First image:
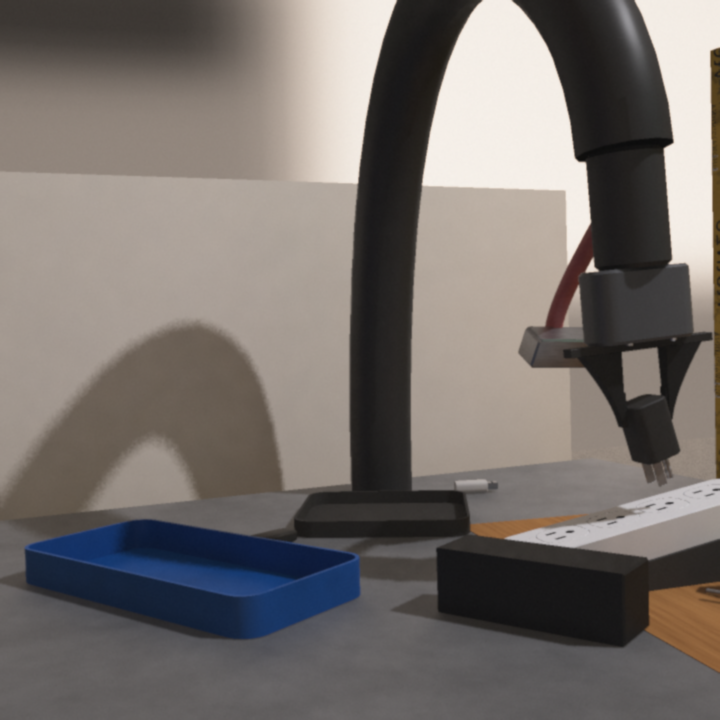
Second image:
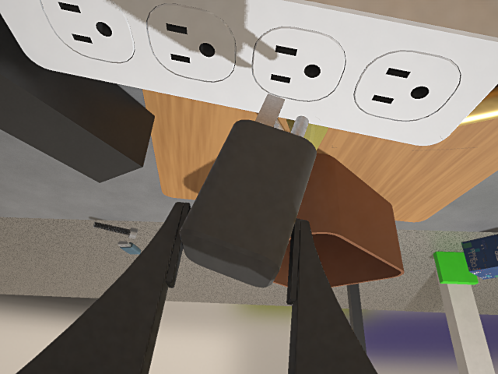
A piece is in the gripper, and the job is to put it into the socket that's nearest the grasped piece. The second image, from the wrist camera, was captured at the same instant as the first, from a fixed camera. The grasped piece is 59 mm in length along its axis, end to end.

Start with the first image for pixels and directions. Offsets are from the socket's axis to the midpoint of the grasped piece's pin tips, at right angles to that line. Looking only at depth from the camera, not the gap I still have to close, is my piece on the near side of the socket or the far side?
It's on the near side.

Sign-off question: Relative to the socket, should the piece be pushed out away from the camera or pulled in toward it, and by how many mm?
Out away from the camera, 5 mm

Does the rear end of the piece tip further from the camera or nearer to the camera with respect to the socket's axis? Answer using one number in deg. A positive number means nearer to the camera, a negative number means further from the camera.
4

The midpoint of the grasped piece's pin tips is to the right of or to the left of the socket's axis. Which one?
Right

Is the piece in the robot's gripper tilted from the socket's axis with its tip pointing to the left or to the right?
Right

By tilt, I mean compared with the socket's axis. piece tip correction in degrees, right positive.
-7
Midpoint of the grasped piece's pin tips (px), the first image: (663, 481)
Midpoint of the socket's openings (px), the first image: (662, 505)
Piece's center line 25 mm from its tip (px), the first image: (653, 447)
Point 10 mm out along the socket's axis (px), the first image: (660, 491)
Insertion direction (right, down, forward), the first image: [0.18, 0.98, 0.09]
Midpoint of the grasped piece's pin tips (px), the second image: (287, 114)
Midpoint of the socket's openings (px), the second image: (296, 68)
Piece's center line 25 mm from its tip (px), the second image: (265, 168)
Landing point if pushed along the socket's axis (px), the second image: (293, 79)
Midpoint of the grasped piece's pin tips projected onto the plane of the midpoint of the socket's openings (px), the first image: (667, 506)

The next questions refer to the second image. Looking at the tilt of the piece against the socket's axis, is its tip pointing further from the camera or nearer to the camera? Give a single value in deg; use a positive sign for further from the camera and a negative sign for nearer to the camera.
1
